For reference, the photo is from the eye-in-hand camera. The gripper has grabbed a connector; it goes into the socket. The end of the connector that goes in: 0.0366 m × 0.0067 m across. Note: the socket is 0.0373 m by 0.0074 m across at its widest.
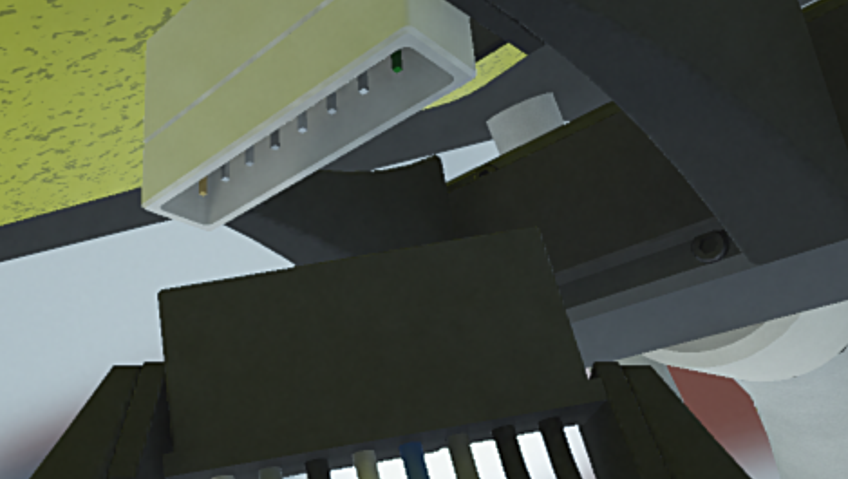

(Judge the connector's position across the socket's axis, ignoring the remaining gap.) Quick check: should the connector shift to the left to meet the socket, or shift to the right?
It should shift to the left.
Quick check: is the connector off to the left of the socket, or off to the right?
It's off to the right.
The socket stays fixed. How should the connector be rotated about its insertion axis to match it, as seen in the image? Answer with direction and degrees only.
counterclockwise 44 degrees
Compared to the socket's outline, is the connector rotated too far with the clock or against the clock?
with
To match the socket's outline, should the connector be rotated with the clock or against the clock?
against
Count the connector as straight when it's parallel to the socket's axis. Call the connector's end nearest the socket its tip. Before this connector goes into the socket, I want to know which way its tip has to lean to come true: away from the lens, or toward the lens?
Toward the lens
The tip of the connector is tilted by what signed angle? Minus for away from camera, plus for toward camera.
-4°
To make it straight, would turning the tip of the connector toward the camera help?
Yes
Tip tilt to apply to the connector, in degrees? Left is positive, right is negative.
-7°
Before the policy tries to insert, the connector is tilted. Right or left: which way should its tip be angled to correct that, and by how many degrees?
Right, 7 degrees
